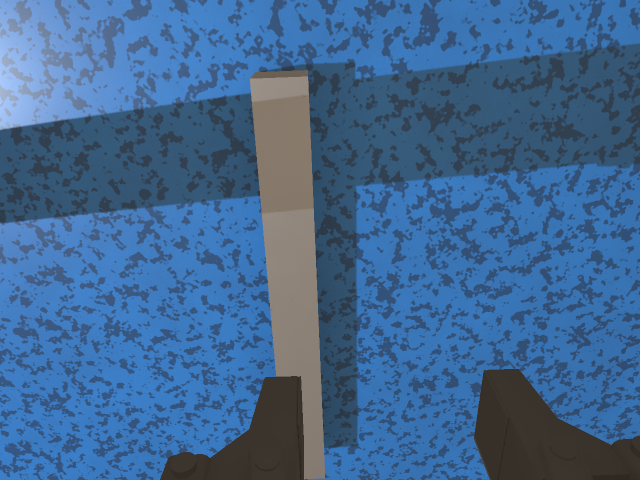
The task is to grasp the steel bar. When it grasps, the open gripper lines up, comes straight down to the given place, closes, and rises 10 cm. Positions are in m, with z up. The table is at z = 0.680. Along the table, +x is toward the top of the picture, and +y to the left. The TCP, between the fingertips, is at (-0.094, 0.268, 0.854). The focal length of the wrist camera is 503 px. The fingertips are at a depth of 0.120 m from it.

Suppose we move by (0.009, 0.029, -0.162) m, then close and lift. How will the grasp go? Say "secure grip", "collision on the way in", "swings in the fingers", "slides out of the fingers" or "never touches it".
swings in the fingers

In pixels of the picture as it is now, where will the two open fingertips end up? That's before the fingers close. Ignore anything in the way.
(249, 174) and (329, 172)

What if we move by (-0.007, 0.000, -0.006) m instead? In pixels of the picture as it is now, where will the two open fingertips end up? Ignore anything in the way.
(303, 414) and (467, 409)

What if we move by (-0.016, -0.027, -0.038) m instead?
(386, 363) and (516, 358)
